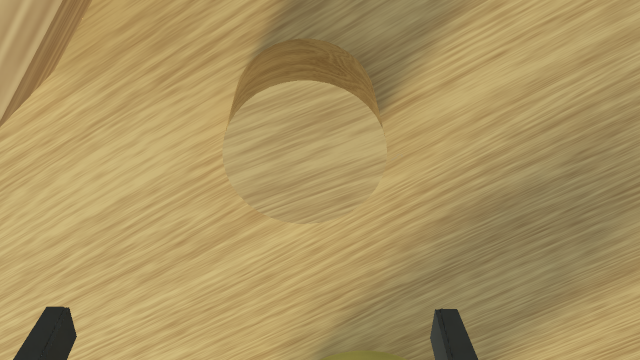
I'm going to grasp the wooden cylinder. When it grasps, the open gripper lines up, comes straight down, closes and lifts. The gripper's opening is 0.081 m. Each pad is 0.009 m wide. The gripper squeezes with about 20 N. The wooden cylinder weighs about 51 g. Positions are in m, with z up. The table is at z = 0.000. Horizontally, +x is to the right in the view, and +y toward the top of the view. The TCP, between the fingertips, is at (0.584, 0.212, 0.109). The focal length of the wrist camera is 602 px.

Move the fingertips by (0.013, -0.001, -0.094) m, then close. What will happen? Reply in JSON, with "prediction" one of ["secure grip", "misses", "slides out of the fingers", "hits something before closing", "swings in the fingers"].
{"prediction": "secure grip"}

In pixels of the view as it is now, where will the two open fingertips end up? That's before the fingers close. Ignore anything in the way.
(195, 133) and (420, 136)

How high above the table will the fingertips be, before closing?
0.015 m

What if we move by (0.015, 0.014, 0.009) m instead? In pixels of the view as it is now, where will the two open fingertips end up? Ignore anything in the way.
(118, 300) and (519, 303)

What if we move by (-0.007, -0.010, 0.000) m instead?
(54, 353) and (400, 354)
